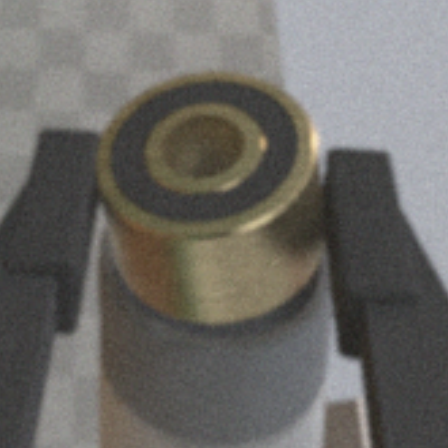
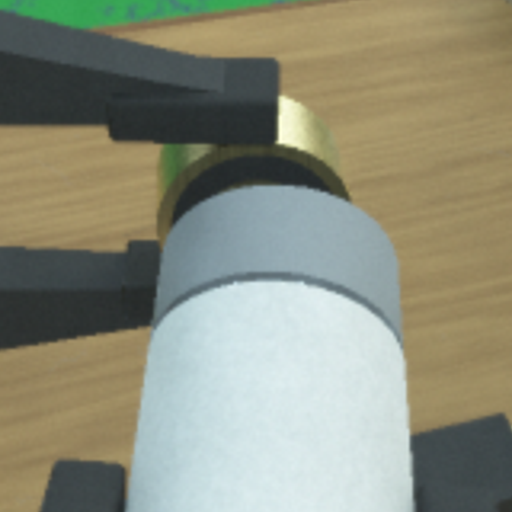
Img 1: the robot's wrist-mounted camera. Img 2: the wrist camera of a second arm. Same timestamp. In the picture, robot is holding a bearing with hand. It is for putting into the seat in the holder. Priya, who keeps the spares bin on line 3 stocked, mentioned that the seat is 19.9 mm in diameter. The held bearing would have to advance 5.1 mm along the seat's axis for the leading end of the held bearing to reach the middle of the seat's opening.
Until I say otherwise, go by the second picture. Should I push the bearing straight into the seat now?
No. Swing the bearing's rear end 6° right and 10° towards the camera, pivoting on its leading end. Shift the bearing 2.5 mm right. Then slide it straight in.
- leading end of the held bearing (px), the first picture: (218, 226)
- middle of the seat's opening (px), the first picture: (215, 251)
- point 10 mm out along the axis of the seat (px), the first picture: (219, 163)
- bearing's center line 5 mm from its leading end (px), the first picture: (210, 185)
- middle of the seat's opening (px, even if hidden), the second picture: (278, 266)
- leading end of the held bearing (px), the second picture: (255, 225)
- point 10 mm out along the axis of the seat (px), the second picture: (281, 193)
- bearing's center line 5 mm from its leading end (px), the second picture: (251, 196)
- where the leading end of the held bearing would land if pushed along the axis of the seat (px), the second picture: (253, 264)
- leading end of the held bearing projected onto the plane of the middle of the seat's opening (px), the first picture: (216, 271)
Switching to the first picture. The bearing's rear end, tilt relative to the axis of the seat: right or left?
left
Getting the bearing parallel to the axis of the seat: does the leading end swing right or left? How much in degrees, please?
left, 10°
